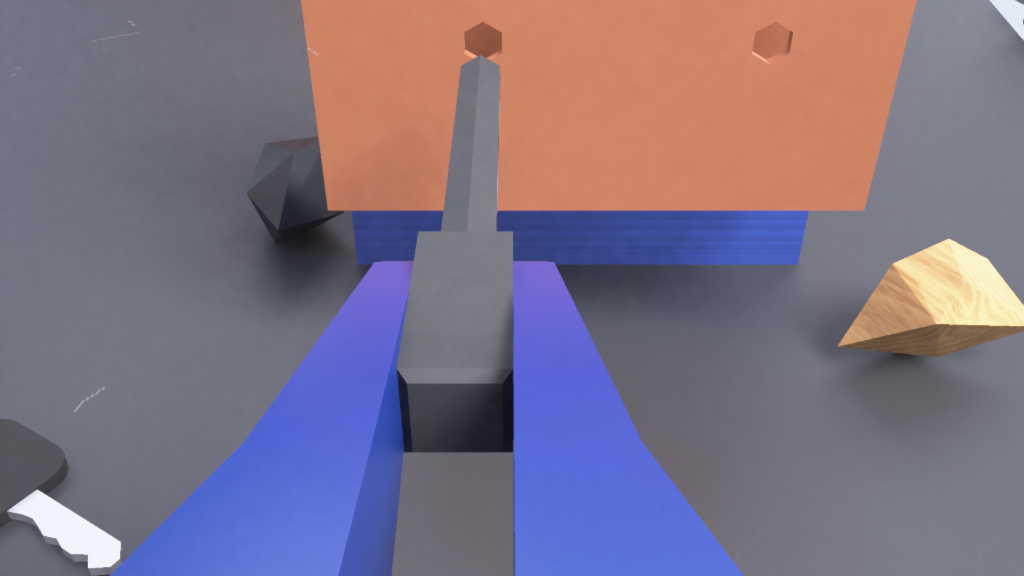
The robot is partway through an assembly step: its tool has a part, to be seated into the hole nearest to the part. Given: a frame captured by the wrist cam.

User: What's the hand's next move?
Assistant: It's lined up and straight, so push it straight in.
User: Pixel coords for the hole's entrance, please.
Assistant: (483, 43)
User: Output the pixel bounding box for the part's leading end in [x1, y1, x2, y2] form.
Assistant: [461, 56, 500, 96]
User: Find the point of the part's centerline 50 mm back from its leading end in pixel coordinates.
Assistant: (470, 224)
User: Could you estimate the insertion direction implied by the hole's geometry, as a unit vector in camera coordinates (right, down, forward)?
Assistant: [0.00, -0.57, 0.82]
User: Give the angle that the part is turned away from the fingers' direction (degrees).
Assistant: 0.1 degrees
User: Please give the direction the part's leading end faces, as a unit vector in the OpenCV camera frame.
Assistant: [0.00, -0.57, 0.82]
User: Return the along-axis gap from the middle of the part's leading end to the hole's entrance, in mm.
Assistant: 16 mm
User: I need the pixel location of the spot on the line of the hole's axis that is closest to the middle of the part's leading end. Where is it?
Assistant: (480, 76)
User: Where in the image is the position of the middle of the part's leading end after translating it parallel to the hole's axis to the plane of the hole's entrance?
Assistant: (483, 43)
